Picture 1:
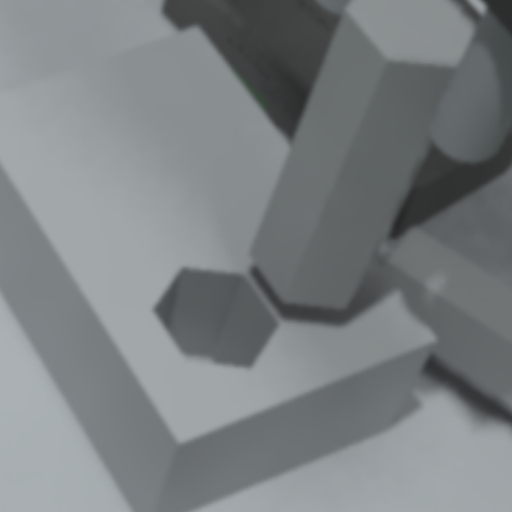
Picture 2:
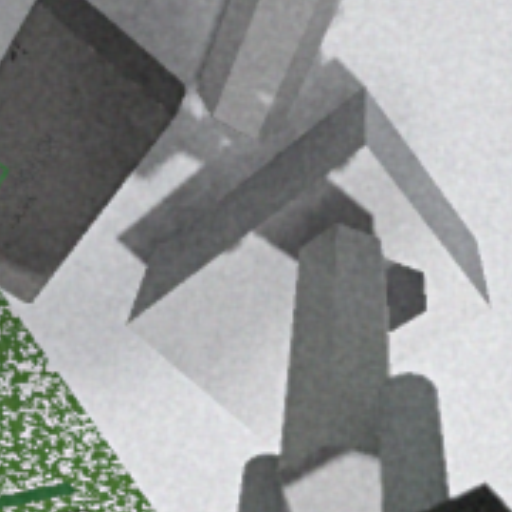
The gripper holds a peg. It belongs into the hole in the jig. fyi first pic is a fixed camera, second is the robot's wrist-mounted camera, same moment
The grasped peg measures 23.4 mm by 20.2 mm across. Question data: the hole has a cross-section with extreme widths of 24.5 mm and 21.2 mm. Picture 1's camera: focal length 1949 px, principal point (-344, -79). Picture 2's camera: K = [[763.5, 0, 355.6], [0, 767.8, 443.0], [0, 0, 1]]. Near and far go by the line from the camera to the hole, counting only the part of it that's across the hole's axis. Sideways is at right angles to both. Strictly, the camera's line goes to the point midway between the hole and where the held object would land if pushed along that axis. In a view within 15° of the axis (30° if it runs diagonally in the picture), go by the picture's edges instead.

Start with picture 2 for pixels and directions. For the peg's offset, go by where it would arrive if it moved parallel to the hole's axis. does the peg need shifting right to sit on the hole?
yes

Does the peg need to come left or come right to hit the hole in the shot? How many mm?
Right, 11 mm

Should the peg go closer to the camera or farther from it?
Farther
